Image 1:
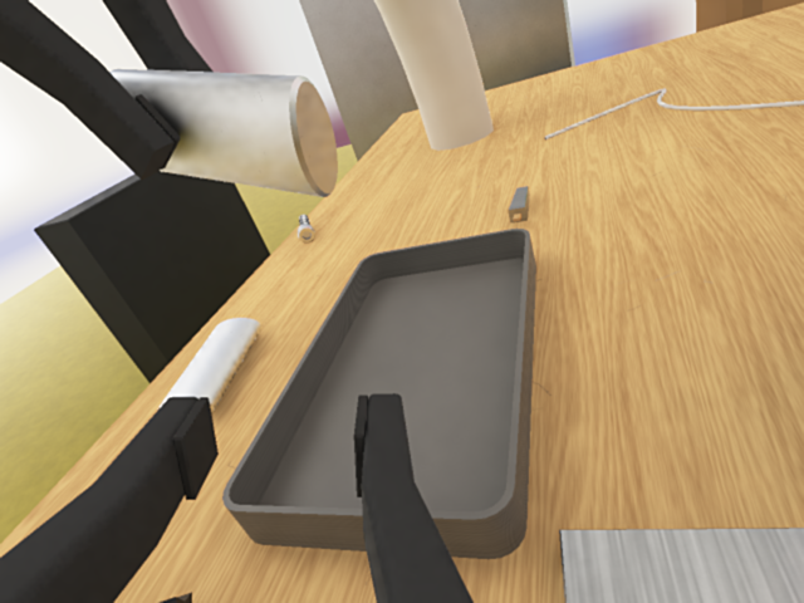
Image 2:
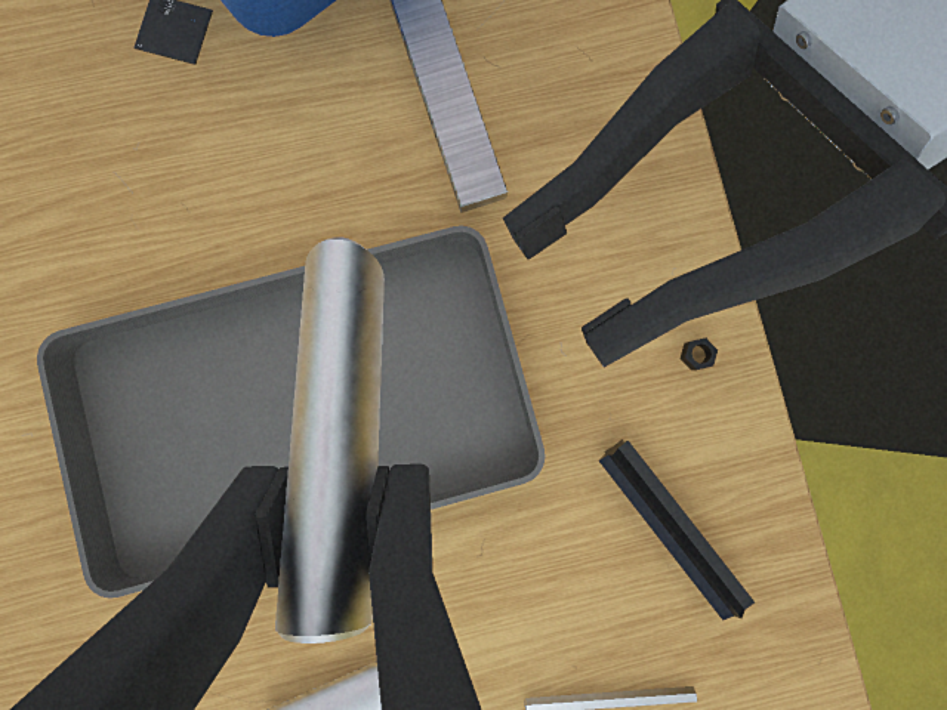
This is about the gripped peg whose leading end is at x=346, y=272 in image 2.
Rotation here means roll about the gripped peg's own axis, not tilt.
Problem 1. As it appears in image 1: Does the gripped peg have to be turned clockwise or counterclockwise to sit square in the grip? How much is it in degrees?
Clockwise, 6 degrees

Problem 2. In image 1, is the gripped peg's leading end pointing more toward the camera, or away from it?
Toward

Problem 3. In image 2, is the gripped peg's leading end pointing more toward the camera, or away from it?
Away

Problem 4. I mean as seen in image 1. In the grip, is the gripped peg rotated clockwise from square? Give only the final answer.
No
